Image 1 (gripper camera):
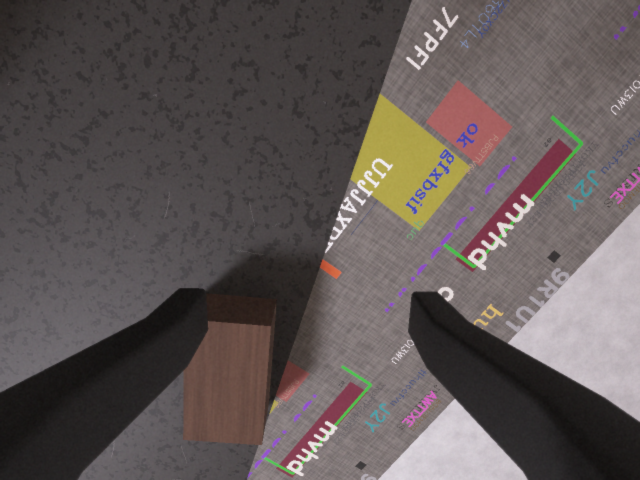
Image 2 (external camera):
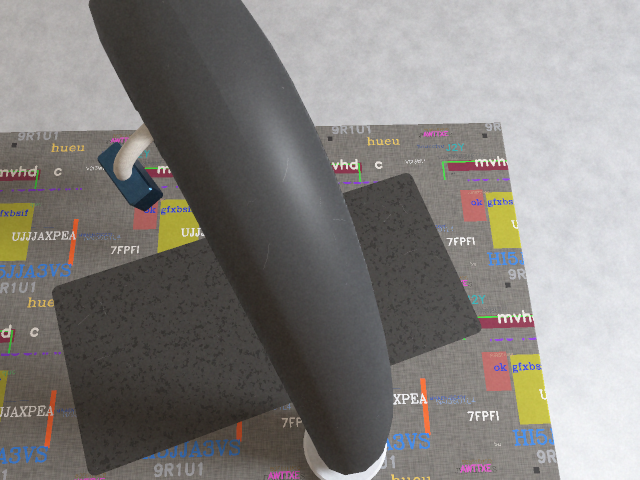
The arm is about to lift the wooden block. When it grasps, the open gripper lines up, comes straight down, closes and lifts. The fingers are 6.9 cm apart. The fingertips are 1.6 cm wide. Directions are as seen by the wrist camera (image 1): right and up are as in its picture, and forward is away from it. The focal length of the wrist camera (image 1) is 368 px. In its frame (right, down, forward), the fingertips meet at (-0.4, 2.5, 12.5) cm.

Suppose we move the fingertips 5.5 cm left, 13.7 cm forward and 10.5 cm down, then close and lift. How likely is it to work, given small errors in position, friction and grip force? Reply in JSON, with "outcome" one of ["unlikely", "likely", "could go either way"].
{"outcome": "unlikely"}
